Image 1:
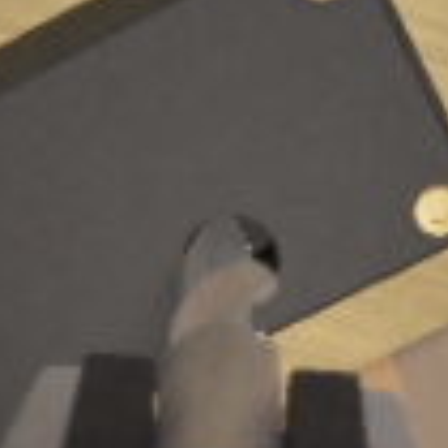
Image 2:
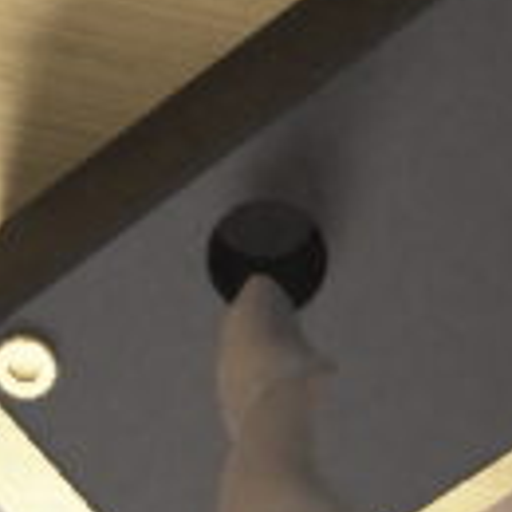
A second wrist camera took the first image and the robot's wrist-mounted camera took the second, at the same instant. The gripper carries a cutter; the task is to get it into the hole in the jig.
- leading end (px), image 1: (229, 257)
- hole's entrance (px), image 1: (230, 261)
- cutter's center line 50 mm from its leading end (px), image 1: (220, 391)
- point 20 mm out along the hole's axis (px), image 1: (227, 314)
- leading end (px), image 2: (274, 328)
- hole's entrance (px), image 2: (267, 259)
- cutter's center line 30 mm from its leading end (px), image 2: (287, 476)
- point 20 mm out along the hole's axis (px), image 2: (272, 327)
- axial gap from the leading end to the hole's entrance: 9.9 mm
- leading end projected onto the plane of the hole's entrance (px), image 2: (272, 294)
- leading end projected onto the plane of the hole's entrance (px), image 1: (231, 233)
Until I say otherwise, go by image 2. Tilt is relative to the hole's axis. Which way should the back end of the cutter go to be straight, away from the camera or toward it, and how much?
Toward the camera, 3 degrees.
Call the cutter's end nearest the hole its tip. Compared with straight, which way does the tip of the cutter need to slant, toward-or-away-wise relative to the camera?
Away from the camera
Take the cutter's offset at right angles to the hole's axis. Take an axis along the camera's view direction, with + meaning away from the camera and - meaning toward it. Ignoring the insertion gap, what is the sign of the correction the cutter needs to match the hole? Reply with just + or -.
-
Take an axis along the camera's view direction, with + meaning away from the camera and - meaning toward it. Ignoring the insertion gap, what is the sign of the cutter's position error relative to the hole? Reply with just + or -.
+
